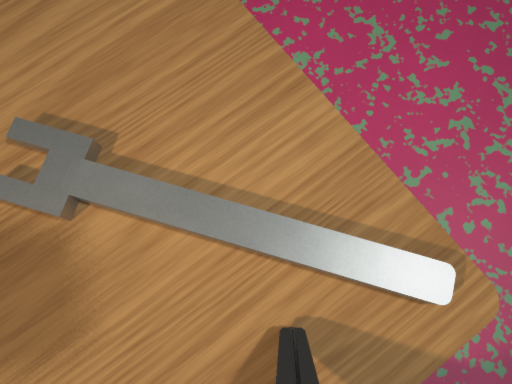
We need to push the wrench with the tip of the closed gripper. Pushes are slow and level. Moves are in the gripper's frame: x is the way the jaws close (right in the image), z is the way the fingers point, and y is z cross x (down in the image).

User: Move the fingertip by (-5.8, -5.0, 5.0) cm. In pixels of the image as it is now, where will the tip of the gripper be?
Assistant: (142, 145)

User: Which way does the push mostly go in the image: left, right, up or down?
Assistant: up

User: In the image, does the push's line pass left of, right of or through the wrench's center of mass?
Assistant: Through it

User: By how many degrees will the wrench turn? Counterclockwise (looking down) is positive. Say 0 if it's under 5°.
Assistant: 0

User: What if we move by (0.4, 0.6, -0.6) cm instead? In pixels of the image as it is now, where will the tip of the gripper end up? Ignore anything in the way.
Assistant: (303, 357)
